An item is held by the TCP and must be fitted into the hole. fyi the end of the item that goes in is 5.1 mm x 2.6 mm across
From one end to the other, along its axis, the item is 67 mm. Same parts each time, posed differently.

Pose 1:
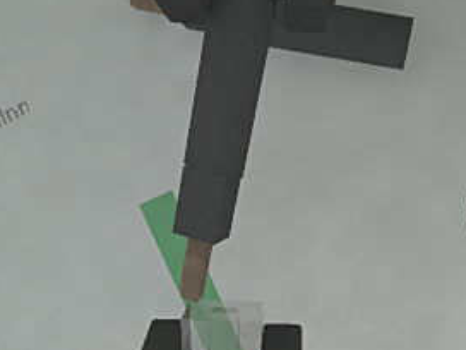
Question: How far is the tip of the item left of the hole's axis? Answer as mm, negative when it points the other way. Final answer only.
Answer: 6.7

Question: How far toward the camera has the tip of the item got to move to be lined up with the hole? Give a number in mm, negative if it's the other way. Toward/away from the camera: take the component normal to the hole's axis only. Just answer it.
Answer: 5.4
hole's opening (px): [224, 310]
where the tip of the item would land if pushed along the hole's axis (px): [190, 301]

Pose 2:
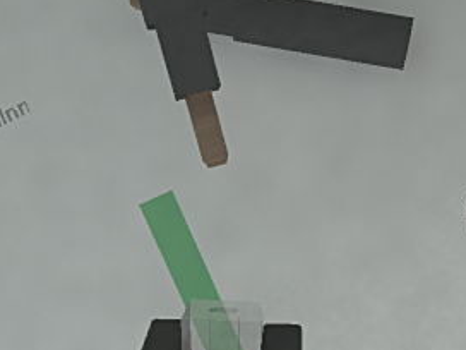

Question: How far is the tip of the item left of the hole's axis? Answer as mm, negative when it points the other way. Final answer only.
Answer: 1.3

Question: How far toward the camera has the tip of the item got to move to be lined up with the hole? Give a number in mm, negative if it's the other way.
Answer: 8.2
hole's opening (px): [224, 310]
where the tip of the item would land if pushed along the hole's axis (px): [217, 297]

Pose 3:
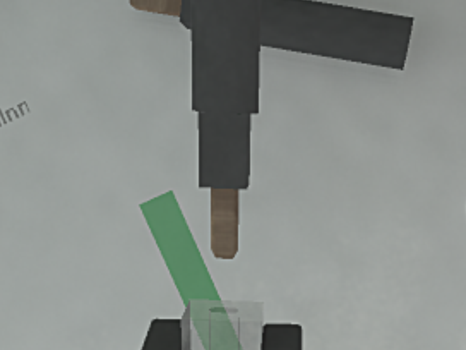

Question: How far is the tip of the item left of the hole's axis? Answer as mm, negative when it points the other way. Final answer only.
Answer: 0.0

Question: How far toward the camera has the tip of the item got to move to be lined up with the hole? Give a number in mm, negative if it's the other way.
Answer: 0.0
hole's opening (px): [224, 310]
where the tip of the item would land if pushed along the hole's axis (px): [224, 310]

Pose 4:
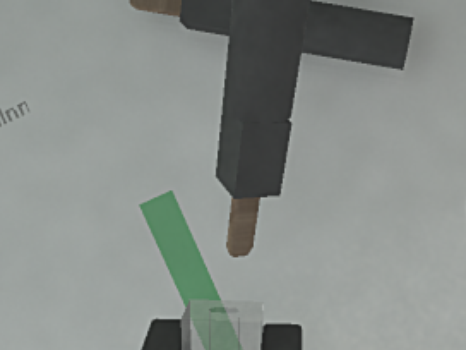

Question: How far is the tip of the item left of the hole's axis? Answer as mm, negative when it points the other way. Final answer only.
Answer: -2.6

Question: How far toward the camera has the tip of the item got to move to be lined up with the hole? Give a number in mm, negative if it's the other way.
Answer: -4.4
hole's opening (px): [224, 310]
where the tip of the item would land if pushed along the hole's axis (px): [237, 317]

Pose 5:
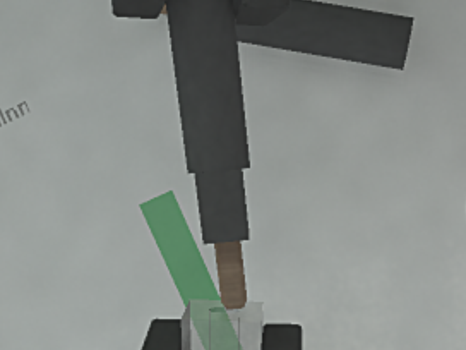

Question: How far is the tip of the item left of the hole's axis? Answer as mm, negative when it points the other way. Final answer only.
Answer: -2.1

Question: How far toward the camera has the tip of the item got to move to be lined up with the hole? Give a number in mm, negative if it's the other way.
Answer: 0.1
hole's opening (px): [224, 310]
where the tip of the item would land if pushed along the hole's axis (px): [235, 310]

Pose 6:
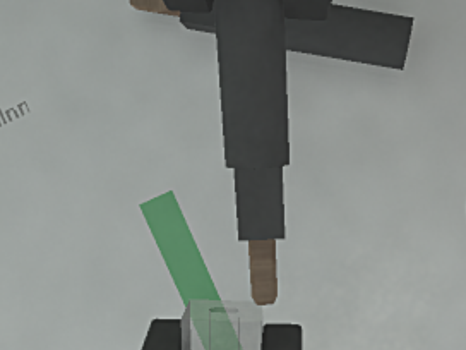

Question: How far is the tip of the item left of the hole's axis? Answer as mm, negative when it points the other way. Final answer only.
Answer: -7.9

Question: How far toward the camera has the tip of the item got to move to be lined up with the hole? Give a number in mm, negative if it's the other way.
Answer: -0.6
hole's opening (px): [224, 310]
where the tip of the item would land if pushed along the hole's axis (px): [264, 312]

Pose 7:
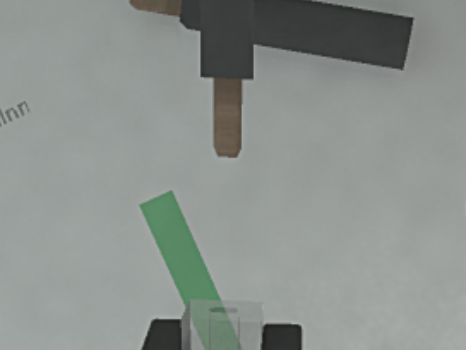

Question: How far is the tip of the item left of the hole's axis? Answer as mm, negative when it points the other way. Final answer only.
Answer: -0.4

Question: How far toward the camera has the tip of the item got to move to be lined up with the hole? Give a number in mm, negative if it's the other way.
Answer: 3.7
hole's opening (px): [224, 310]
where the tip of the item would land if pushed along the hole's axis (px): [226, 304]

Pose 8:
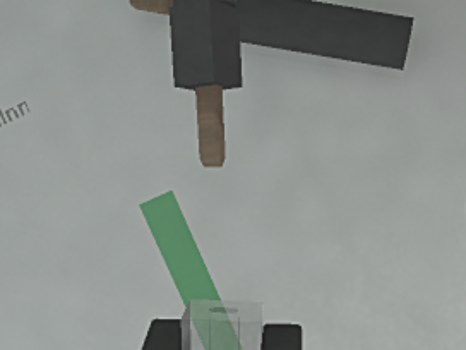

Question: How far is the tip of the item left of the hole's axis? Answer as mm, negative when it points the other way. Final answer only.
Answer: 2.1

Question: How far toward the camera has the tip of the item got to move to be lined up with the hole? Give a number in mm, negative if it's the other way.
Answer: -1.1
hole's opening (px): [224, 310]
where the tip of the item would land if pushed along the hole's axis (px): [213, 311]
